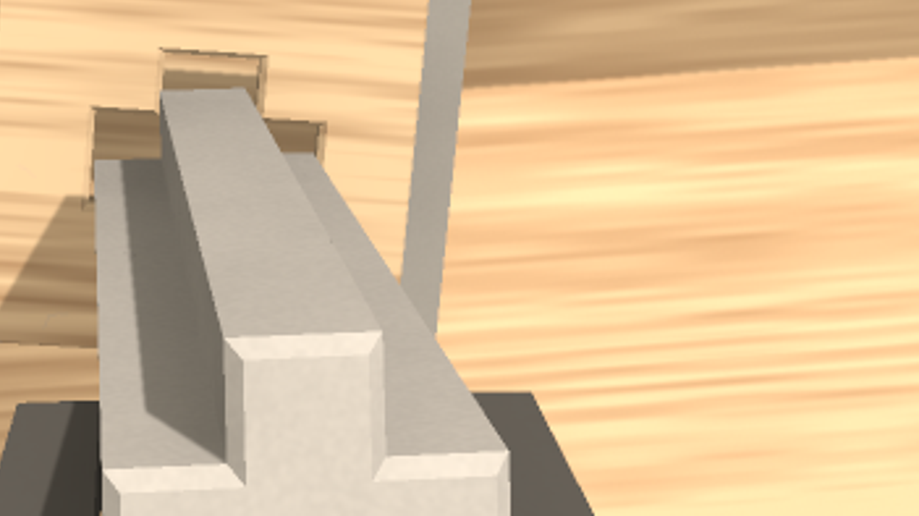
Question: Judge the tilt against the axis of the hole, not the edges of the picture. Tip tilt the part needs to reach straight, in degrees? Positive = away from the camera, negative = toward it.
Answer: -8.6°
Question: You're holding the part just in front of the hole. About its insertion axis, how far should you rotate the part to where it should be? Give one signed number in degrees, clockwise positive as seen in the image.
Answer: +5.6°
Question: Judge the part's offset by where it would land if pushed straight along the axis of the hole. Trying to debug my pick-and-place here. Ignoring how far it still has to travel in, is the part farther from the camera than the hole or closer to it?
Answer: Farther
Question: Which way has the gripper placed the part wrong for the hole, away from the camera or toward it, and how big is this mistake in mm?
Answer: Away from the camera, 1.5 mm.
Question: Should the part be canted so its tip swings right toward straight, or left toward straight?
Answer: Right
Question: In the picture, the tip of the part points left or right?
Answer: left
